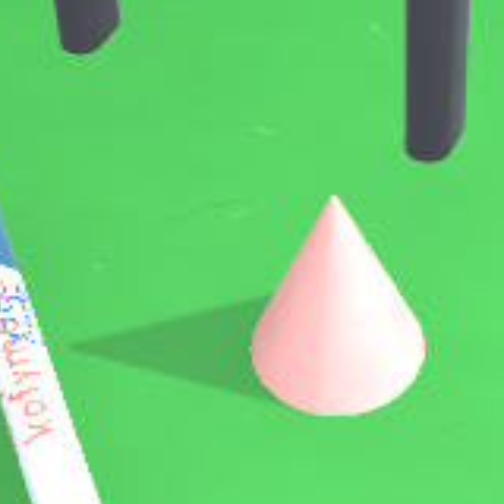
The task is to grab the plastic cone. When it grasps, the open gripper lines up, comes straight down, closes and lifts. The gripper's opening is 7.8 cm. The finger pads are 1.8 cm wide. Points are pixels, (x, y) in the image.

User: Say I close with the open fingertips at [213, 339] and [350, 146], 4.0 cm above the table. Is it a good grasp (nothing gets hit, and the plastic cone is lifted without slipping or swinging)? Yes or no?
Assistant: No
